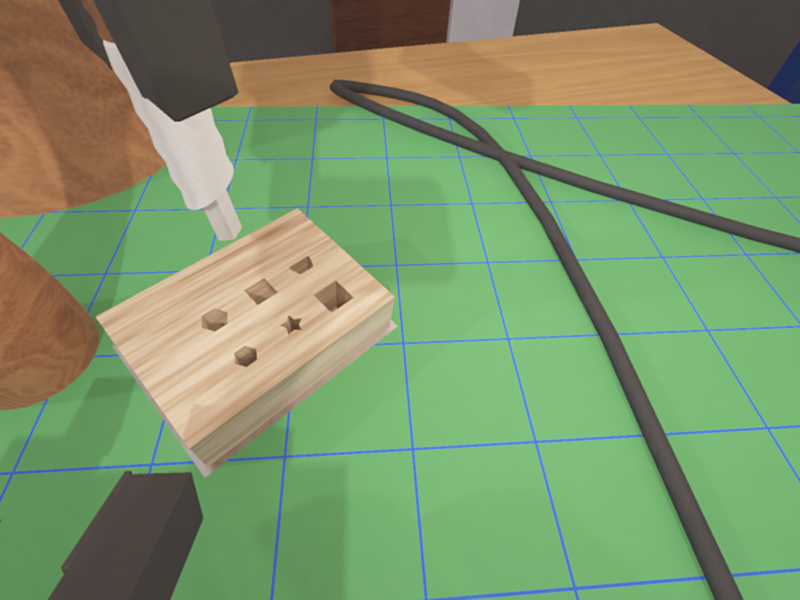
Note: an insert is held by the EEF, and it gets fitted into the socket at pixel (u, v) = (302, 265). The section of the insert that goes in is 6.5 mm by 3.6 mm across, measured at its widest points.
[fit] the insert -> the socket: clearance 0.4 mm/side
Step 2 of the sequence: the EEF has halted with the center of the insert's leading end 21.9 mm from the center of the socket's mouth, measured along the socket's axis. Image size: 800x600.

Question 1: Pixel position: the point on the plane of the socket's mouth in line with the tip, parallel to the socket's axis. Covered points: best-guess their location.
x=247, y=286

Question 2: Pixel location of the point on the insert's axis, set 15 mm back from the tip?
x=209, y=183

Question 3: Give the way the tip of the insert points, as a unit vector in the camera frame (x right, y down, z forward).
[0.00, 0.57, 0.82]

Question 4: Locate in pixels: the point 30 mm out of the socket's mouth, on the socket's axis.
x=292, y=186

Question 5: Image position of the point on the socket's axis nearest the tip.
x=295, y=211

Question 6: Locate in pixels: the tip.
x=231, y=232

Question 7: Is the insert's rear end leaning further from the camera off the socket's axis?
yes

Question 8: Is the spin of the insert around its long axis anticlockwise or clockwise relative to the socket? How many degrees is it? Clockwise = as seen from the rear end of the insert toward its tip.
32° anticlockwise

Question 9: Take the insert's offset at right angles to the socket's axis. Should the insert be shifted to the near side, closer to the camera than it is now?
No

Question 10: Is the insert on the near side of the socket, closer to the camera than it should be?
Yes

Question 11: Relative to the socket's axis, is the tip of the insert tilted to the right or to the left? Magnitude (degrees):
6° right

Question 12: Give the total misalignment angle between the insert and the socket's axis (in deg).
6
